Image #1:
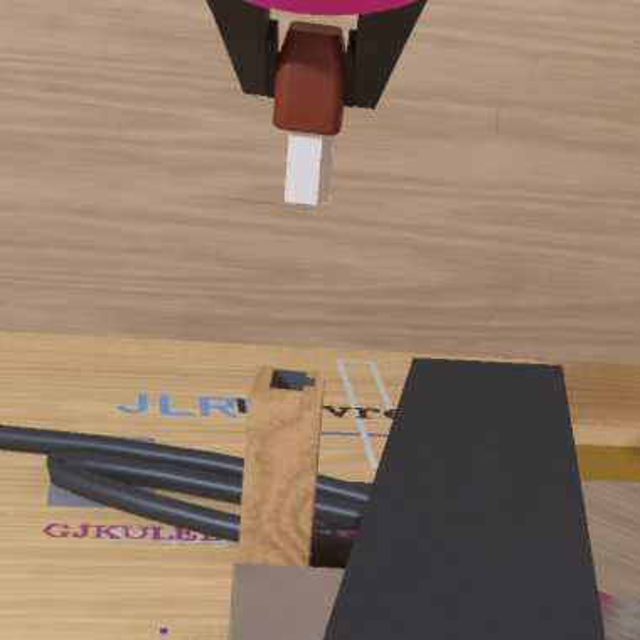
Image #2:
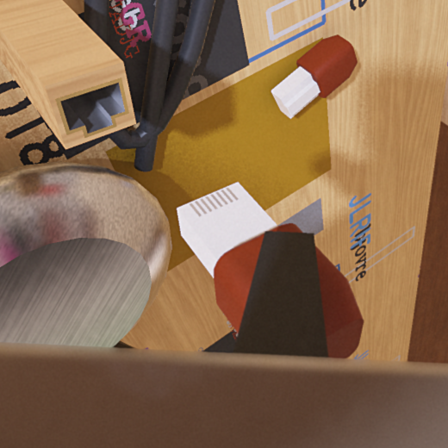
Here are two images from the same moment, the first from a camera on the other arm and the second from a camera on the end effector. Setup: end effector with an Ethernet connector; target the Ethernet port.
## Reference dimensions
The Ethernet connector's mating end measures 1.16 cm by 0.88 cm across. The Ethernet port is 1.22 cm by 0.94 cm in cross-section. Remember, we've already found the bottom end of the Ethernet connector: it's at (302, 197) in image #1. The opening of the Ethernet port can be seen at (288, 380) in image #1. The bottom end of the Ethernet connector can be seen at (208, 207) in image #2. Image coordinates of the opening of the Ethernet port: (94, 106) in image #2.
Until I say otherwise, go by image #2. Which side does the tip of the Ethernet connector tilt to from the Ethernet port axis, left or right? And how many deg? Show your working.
Tip at (208, 207)
30 mm back along its center line: (311, 331)
If it were straight, that would be at (315, 327)
The difference has a component of 5.7 px left
At about 6.96 px/mm, that's 5.7 / 6.96 = 0.8 mm
Its back end leans asin(0.8 / 30) = 2° that way, so its tip points right
Answer: right, 2°
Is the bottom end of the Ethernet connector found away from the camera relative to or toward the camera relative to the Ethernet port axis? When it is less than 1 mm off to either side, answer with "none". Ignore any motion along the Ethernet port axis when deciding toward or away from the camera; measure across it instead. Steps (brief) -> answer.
Image #2: tip at (208, 207), Ethernet port at (94, 106)
Image #1: tip at (302, 197), Ethernet port at (288, 380)
Let g be the gap along the axis, d the offset away from image #2's camera, and s the offset to the right in image #2
s ≈ 3.8 mm
In image #2 it looks 24.2 mm out along the axis: 0.59 g + 0.81 d - 0.02 s = 24.2
In image #1 it looks 38.1 mm out along the axis: 0.94 g + 0.12 d + 0.32 s = 38.1
Solving: g = 39.0 mm, d = 1.5 mm
Answer: away
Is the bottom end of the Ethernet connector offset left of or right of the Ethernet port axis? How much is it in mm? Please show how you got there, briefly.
Tip at (208, 207), Ethernet port at (94, 106)
Gap along the axis ≈ 39.0 mm
Pushed straight in, it lands at (112, 99)
Its miss has a component of 18.3 px right
Scale that way ≈ 4.86 px/mm
Offset = 18.3 / 4.86 = 3.8 mm
Answer: right, 3.8 mm
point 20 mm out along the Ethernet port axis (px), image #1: (294, 290)
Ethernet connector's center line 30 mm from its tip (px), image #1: (313, 50)
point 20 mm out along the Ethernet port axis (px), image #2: (137, 158)
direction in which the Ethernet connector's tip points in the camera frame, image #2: [-0.58, -0.61, 0.54]
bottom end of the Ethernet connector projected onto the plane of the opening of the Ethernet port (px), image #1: (289, 373)
